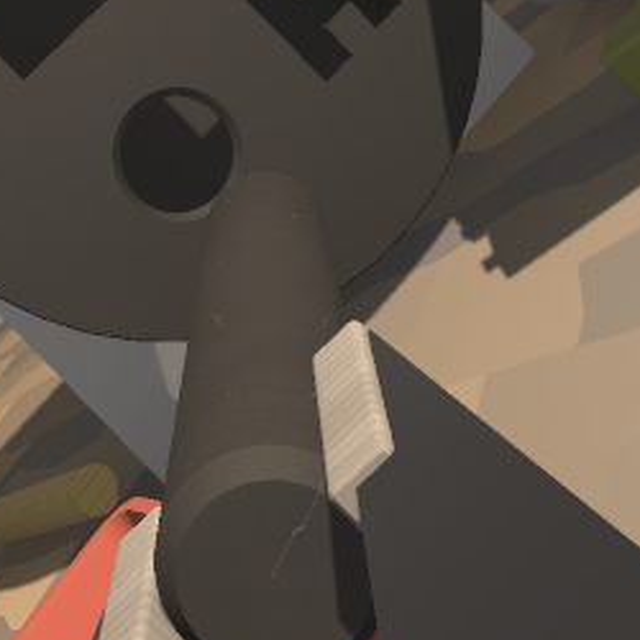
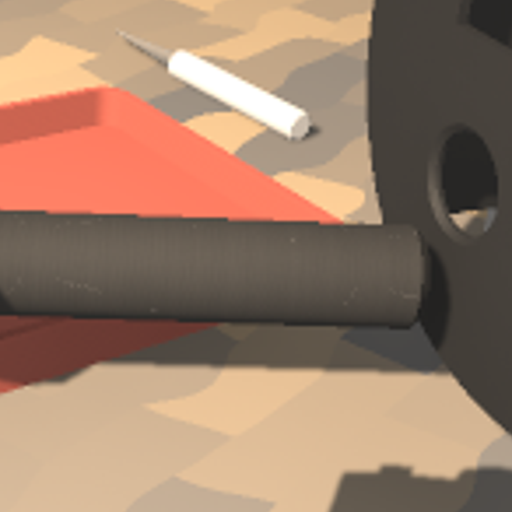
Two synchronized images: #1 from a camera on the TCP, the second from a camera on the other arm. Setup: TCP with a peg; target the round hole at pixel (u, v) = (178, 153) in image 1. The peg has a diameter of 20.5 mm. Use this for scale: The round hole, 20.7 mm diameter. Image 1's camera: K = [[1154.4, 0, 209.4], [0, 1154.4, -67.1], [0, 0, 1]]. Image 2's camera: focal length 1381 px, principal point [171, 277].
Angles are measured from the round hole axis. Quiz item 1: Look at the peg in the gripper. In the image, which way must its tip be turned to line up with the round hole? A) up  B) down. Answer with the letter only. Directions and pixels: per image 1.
B
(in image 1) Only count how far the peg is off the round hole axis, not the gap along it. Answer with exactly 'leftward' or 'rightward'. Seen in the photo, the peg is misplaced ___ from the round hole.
rightward
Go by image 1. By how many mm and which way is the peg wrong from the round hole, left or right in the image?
14.2 mm right
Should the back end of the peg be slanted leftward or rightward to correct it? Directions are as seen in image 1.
It should be slanted rightward.
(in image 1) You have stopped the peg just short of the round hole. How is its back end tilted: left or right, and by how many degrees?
Left, 14°
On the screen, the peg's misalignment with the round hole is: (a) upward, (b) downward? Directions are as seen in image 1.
(b) downward
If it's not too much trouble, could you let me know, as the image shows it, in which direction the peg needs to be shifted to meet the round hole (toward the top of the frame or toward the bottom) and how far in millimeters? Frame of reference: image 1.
Toward the top of the frame, 12.7 mm
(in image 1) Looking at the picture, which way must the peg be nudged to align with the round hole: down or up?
Up
